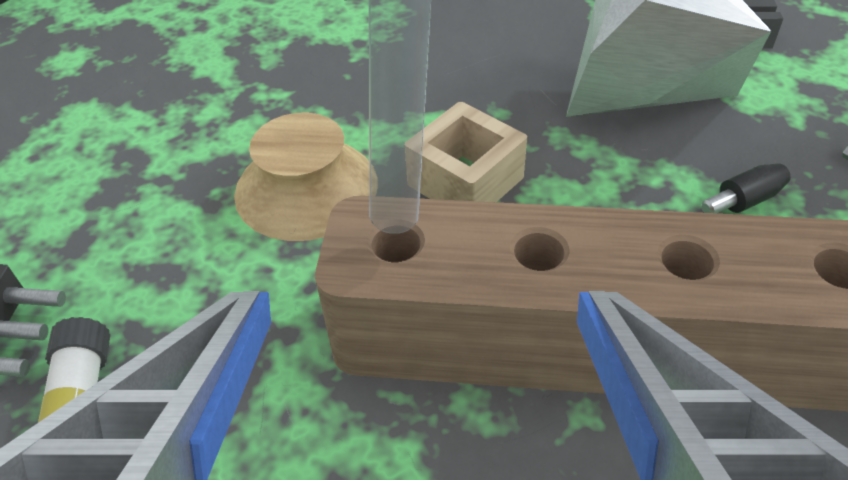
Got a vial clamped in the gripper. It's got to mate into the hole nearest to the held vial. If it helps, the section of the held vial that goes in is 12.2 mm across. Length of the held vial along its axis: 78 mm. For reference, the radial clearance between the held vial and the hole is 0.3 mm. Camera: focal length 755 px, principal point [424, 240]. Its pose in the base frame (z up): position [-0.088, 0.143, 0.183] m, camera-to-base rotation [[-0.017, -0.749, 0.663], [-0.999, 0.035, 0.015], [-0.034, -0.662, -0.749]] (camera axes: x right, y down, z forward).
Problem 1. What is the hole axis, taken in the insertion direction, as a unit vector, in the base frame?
[0.00, 0.00, -1.00]
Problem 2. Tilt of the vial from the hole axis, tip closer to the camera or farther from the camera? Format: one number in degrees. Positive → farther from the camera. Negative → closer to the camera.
-3
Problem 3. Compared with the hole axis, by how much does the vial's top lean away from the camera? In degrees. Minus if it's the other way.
3
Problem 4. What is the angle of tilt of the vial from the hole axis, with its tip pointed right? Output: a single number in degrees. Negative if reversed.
-5
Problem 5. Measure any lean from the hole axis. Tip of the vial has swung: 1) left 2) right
1
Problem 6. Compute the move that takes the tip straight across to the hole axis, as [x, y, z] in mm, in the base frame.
[0.9, 0.1, 0.0]
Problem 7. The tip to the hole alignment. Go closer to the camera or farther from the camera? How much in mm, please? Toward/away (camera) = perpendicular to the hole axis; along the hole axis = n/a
farther, 1 mm
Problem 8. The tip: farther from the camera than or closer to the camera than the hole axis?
closer
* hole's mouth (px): [395, 240]
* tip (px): [394, 218]
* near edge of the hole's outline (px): [397, 259]
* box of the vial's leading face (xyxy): [371, 203, 415, 233]
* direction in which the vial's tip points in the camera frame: [-0.05, 0.71, 0.71]
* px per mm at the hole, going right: 3.9
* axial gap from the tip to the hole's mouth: 9 mm
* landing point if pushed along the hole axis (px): [396, 243]
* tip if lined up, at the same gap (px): [393, 215]
